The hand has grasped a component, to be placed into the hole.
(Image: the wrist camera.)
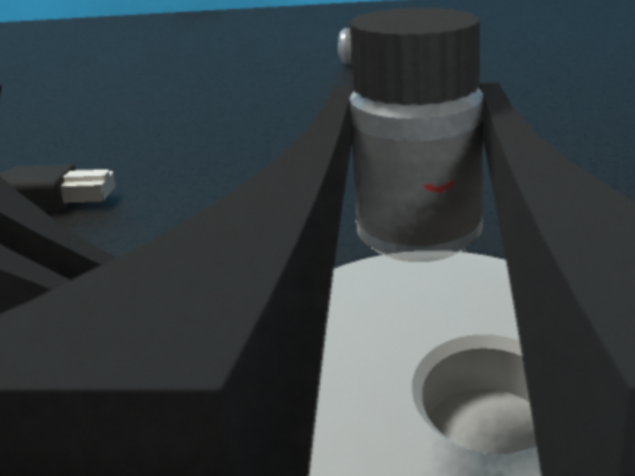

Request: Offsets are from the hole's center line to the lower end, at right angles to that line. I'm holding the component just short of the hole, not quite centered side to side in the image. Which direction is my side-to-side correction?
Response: Rightward.
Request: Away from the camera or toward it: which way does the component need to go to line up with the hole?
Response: toward
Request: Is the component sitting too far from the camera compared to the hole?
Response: Yes
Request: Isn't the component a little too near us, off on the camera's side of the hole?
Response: No
